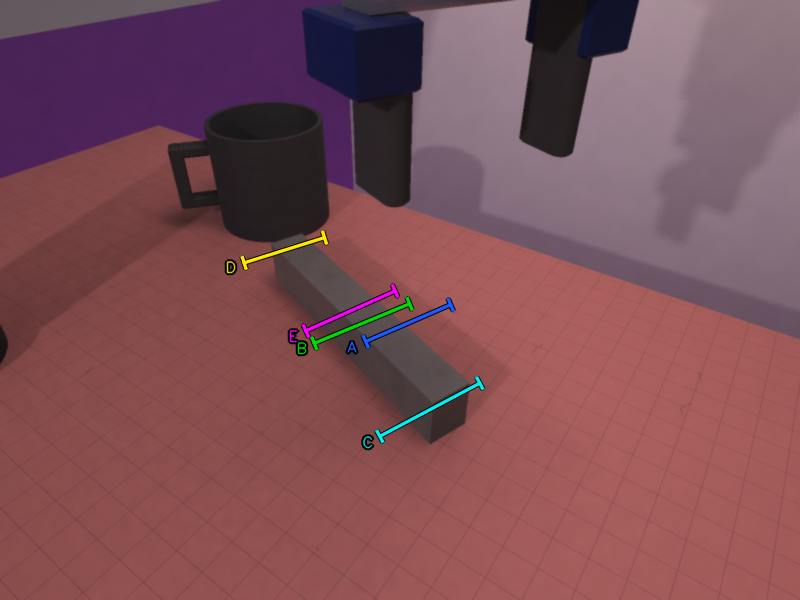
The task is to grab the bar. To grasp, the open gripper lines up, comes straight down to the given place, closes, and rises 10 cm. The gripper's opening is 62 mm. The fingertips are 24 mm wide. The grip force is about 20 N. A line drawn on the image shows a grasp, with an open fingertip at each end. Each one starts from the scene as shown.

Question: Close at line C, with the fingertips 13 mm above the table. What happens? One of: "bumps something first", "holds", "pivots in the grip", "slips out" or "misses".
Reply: holds

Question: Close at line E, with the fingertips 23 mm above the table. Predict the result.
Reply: It's held firmly, and lifts cleanly.

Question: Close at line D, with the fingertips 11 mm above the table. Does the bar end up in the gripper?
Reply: No

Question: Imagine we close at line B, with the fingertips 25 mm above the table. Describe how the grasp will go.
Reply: It's held firmly, and lifts cleanly.
